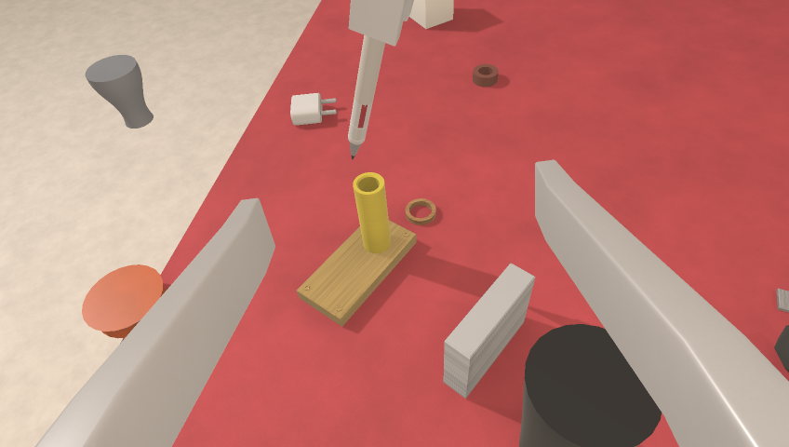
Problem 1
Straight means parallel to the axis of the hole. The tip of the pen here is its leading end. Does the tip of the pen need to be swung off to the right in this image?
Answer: Yes.
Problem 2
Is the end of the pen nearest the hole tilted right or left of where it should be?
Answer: left
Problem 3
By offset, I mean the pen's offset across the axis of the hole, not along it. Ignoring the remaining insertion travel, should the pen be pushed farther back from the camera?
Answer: Yes.
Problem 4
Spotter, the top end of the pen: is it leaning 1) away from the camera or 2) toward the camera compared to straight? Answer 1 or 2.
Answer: 2
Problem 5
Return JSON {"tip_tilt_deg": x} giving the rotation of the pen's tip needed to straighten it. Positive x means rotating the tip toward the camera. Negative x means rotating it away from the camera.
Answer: {"tip_tilt_deg": 16}
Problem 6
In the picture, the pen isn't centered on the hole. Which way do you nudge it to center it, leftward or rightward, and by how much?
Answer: Rightward, 7.8 mm
